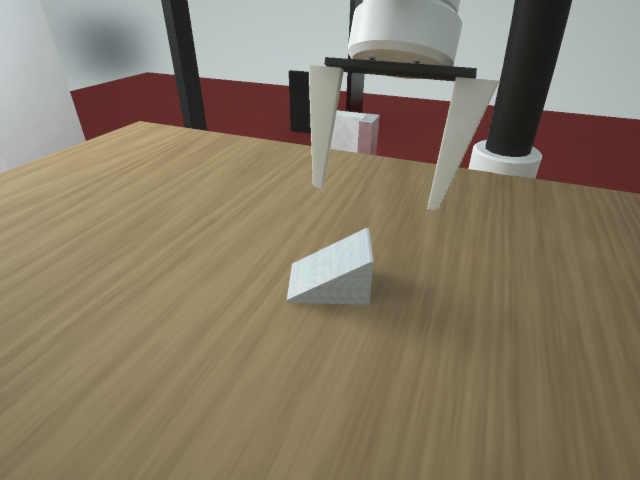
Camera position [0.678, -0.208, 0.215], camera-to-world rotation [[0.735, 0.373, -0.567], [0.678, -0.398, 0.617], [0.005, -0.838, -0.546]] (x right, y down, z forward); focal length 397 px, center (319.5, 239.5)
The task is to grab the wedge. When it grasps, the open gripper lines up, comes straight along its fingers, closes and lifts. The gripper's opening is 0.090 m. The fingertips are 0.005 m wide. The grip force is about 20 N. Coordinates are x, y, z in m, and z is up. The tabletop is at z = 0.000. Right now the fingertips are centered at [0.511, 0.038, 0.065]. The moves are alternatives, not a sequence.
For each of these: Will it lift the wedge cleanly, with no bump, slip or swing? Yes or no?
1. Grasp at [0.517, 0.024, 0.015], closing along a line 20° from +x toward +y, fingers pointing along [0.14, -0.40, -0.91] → No
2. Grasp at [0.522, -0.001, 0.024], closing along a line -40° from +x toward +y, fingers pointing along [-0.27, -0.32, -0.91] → Yes
